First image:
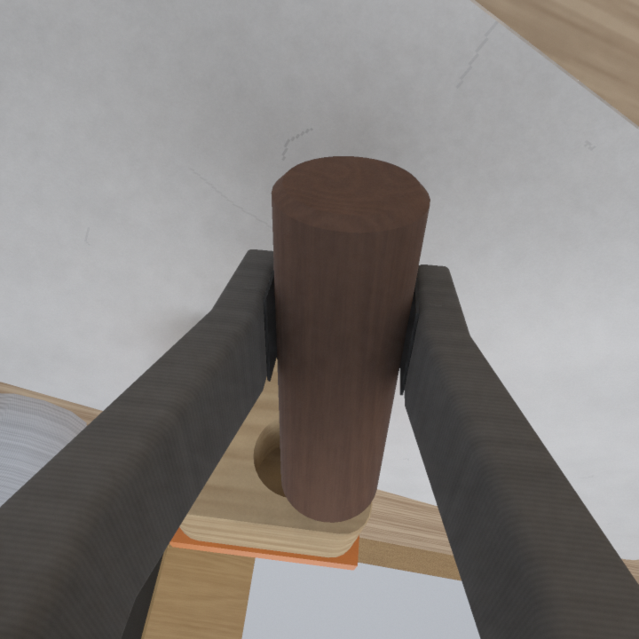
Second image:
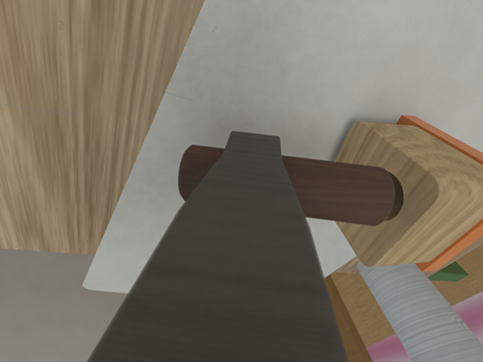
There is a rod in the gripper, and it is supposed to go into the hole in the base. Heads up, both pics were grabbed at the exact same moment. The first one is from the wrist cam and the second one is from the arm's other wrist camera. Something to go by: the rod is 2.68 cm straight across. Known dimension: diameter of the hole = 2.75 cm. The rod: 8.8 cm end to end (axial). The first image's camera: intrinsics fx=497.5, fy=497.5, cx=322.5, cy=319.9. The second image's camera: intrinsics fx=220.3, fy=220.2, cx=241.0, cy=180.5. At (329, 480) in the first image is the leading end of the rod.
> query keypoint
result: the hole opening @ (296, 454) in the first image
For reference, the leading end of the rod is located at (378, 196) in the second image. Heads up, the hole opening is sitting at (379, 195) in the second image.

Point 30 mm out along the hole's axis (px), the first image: (300, 417)
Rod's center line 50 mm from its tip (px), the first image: (339, 349)
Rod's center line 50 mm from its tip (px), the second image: (267, 182)
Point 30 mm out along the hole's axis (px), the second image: (330, 195)
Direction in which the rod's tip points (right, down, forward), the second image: [0.99, 0.12, -0.04]
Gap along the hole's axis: 16.4 mm
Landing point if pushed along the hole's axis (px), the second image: (407, 196)
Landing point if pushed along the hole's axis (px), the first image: (324, 496)
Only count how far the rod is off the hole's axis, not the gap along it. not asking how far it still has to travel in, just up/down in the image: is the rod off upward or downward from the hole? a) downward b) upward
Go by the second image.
a
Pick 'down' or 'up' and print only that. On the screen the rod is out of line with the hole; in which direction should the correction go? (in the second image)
up
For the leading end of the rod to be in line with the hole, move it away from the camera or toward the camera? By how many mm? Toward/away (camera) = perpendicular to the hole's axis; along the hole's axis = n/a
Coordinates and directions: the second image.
Away, 15.7 mm
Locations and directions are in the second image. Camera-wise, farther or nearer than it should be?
Nearer
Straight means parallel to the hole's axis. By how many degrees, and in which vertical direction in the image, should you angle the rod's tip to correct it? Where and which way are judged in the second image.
8° up
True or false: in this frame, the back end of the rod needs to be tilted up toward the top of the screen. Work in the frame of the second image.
False
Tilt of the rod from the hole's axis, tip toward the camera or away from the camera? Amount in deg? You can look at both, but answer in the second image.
Toward, 14 deg
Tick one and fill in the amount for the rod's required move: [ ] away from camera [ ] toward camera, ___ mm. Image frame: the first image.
Away from camera, 11.1 mm
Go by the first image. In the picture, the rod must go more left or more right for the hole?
More left
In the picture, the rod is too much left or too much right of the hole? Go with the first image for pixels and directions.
Too much right
